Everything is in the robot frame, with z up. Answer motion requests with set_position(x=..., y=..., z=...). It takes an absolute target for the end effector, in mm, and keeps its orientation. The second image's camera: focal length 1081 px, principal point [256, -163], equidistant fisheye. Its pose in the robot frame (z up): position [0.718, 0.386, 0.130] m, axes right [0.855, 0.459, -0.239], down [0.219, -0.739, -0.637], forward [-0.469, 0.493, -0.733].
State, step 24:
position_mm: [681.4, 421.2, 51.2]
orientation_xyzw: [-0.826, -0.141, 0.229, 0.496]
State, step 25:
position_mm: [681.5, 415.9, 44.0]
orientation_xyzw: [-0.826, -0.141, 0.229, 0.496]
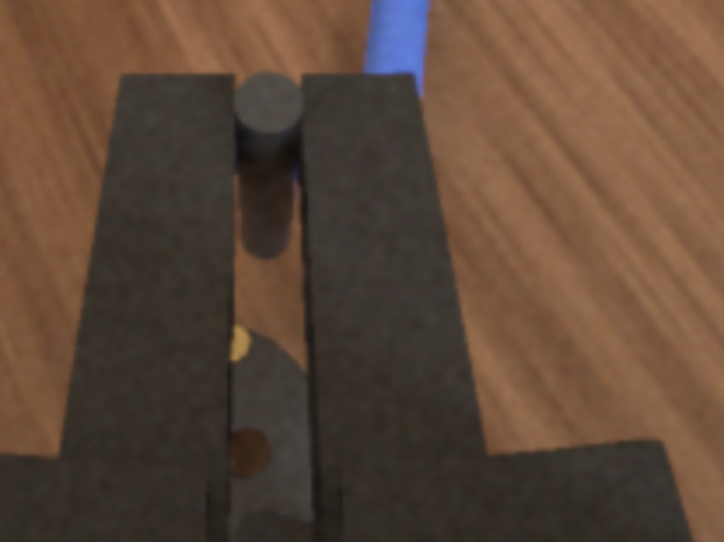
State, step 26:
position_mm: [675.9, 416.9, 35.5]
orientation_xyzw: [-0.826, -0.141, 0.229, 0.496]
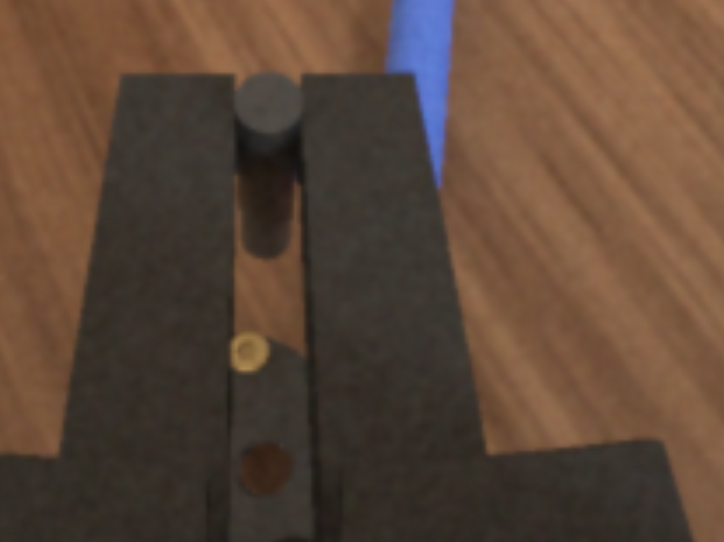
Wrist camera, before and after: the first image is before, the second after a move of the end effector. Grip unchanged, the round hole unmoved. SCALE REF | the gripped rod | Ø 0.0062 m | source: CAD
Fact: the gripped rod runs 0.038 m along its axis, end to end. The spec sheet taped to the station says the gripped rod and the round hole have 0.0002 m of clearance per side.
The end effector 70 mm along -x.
set_position(x=605.9, y=416.9, z=35.5)

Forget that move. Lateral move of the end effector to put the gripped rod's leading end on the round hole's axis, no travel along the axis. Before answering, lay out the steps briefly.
Now at [675.9, 416.9, 35.5]
Move by [11.1, -25.4, 0.0]
x: 675.9 + 11.1 = 687.0
y: 416.9 - 25.4 = 391.5
z: 35.5 + 0.0 = 35.5
Answer: set_position(x=687.0, y=391.5, z=35.5)

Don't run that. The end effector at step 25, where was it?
[681.5, 415.9, 44.0]
